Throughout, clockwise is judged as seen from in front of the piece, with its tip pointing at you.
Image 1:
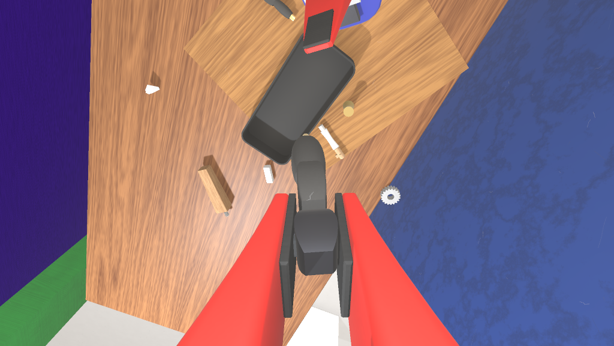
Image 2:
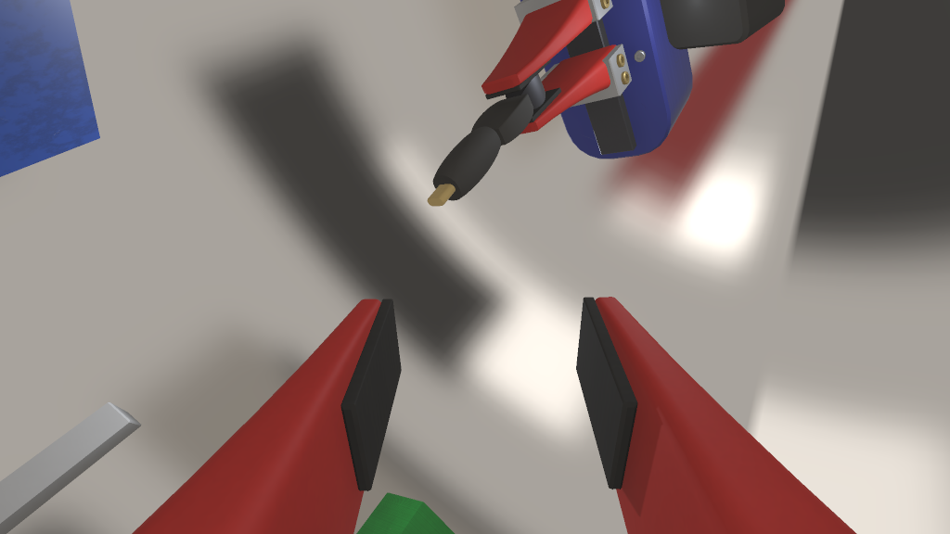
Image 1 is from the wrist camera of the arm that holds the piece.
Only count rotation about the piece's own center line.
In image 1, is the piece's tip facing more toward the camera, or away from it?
Away
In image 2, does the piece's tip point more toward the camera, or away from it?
Toward
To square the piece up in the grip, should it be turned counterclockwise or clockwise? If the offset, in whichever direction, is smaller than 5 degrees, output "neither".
neither
